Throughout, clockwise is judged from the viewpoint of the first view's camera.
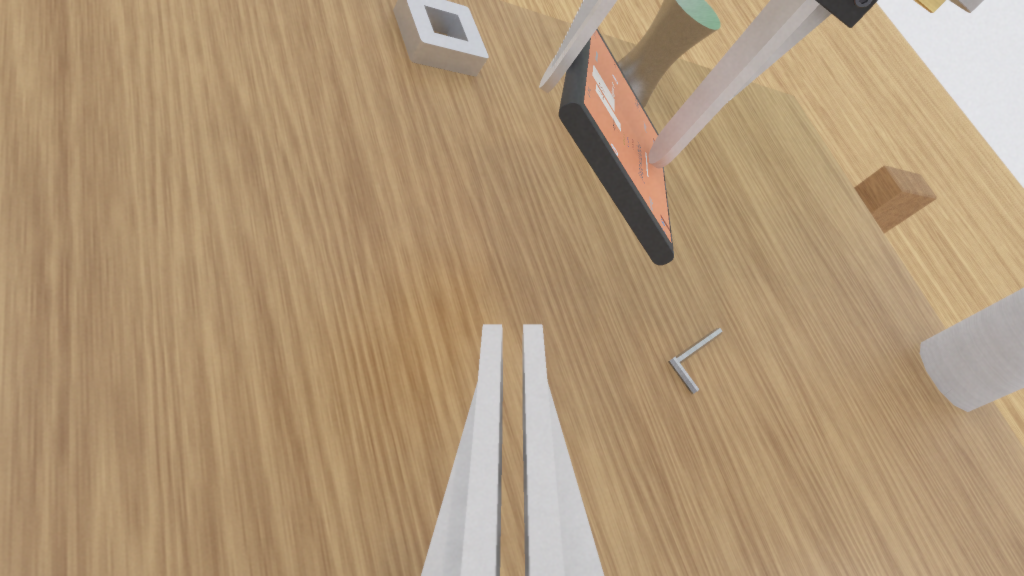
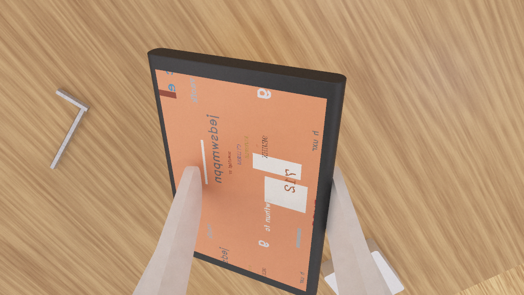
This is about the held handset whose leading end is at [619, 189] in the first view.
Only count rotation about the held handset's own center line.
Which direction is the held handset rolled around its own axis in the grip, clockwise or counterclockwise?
clockwise
